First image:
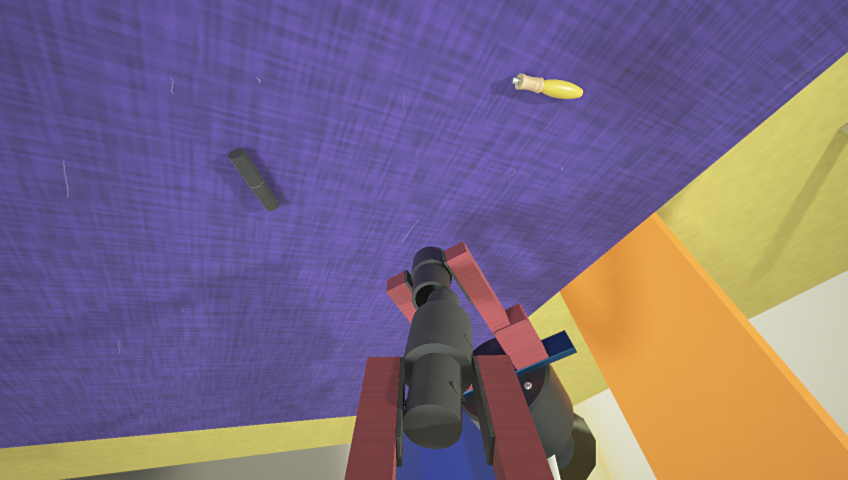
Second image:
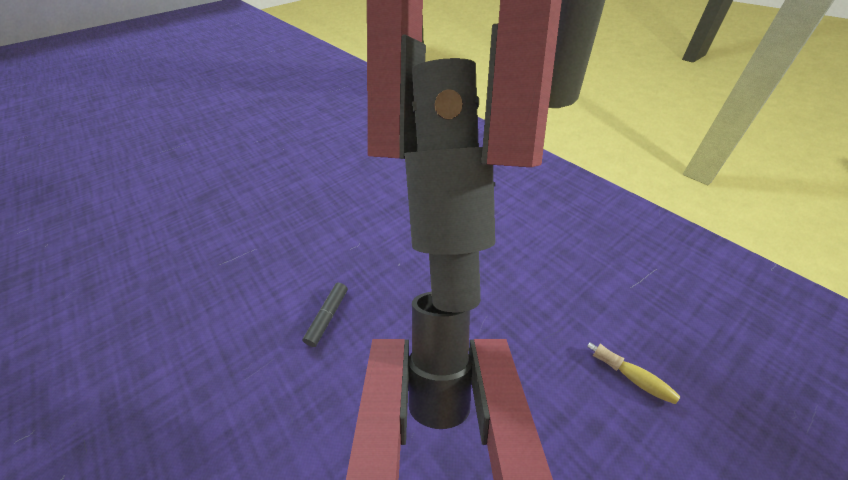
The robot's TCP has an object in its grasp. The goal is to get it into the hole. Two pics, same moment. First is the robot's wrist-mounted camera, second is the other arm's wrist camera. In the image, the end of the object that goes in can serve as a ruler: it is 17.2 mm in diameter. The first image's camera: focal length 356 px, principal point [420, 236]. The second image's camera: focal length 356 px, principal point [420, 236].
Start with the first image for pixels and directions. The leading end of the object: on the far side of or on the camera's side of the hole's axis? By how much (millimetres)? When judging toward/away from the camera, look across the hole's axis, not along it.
1 mm to the far side
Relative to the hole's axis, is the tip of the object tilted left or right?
right
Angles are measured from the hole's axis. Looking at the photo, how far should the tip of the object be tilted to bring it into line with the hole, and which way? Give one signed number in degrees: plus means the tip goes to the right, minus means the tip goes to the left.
-5°
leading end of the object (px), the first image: [443, 301]
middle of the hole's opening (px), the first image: [431, 299]
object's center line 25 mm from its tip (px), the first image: [440, 330]
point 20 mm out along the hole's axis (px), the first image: [431, 320]
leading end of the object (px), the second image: [456, 302]
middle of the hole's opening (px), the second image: [441, 302]
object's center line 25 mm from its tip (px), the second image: [452, 233]
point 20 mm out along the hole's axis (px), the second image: [441, 250]
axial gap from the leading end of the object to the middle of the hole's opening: 2 mm
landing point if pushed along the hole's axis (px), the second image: [456, 307]
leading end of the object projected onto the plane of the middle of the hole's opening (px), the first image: [443, 300]
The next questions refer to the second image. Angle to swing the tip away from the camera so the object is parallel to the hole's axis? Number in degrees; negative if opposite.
2
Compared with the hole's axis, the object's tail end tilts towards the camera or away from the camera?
away
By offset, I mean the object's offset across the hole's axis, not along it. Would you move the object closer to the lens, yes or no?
No
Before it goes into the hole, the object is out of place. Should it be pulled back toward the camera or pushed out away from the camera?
Pushed out
